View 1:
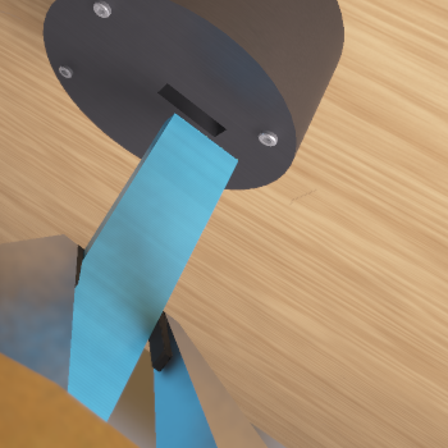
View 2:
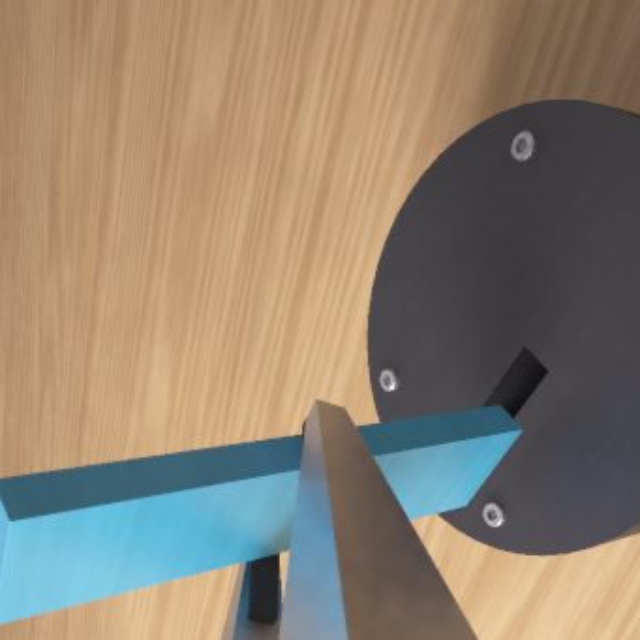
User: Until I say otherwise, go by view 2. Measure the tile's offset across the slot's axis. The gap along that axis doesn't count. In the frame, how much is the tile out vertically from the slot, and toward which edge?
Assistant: 10.6 mm, toward the bottom edge
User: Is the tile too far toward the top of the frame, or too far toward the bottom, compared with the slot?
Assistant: Too far toward the bottom
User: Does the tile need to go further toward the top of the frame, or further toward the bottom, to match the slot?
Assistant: Further toward the top
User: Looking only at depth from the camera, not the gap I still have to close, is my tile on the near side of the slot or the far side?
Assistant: It's on the near side.
